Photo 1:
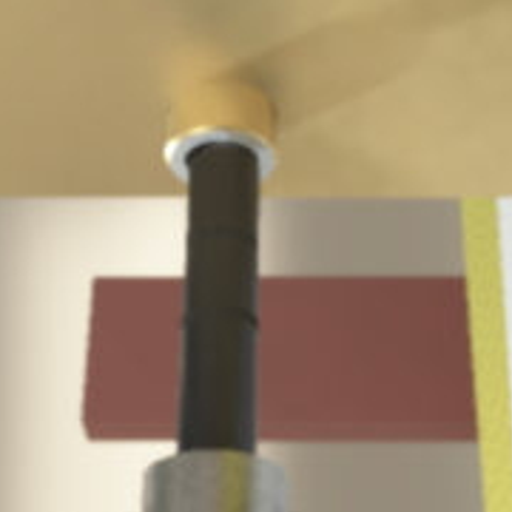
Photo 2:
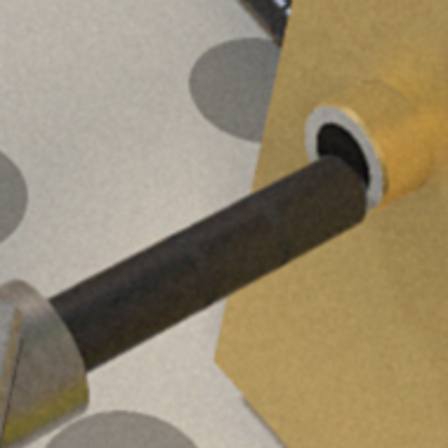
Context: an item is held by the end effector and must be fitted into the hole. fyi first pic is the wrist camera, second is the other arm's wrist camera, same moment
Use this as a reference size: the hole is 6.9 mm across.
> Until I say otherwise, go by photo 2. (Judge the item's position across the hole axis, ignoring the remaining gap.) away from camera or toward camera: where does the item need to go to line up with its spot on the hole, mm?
away from camera, 0.8 mm

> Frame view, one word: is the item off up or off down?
down

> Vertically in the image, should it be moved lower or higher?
Higher

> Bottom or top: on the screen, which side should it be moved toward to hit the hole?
top
